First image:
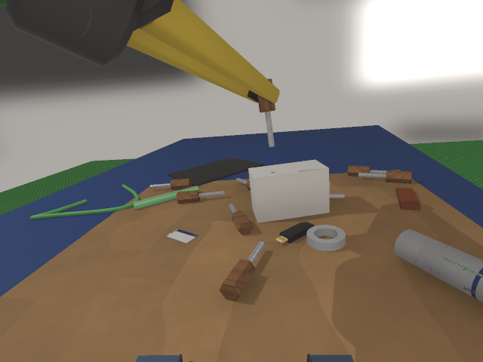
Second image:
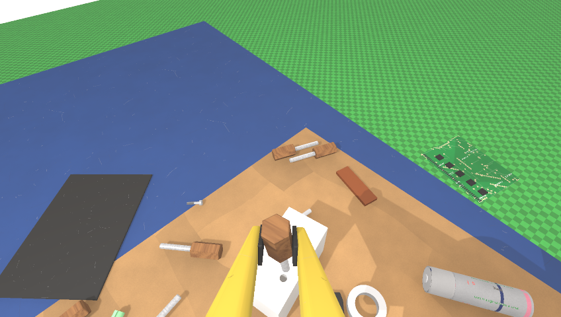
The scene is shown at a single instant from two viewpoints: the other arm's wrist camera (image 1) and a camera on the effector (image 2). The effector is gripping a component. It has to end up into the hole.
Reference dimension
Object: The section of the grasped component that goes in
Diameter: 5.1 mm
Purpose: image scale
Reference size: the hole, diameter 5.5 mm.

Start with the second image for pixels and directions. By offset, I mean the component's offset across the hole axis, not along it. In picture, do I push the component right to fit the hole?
No
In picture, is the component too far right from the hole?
Yes
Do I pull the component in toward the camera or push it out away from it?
Push it out away from the camera, 2.0 mm.
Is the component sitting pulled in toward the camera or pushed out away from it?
Pulled in toward the camera, 2.0 mm.
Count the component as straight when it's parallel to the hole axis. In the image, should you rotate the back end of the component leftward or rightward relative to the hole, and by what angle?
Rightward, 4°
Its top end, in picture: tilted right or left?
left
